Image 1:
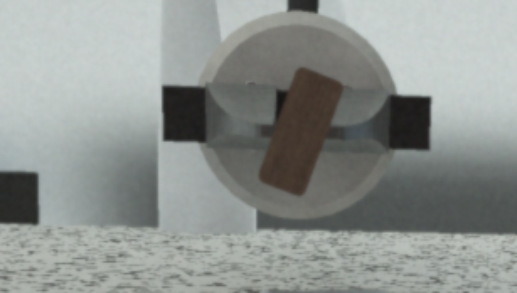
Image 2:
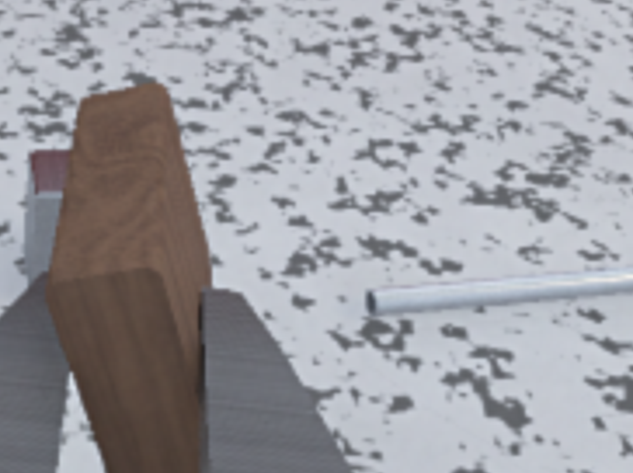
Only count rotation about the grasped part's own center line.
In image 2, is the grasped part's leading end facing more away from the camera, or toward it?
Away

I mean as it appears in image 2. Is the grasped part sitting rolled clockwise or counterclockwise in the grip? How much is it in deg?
19° counterclockwise

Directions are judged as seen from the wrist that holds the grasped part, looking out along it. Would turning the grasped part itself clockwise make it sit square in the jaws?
Yes
